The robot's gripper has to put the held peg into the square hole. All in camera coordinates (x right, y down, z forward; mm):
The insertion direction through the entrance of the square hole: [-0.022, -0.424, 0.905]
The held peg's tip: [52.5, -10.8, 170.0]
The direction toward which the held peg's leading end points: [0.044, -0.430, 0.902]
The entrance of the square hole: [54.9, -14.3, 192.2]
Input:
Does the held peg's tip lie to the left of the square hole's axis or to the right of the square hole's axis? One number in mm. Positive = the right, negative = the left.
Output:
-2.8

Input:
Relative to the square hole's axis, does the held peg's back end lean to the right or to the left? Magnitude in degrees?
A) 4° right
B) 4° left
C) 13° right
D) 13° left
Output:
B

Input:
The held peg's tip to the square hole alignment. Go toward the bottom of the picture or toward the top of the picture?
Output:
Down
